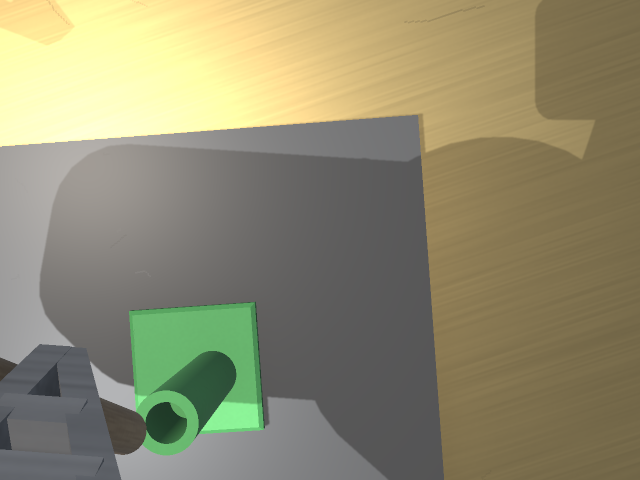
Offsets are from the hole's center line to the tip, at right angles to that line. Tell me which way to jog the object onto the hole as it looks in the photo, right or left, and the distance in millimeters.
Right, 3.1 millimeters

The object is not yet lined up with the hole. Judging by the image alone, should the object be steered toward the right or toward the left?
Toward the right

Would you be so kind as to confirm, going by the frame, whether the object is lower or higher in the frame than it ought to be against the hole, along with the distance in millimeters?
Higher, 1.9 mm

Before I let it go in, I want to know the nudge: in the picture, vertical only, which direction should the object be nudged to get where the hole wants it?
Down

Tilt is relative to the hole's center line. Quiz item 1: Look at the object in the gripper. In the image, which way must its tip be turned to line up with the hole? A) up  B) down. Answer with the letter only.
A
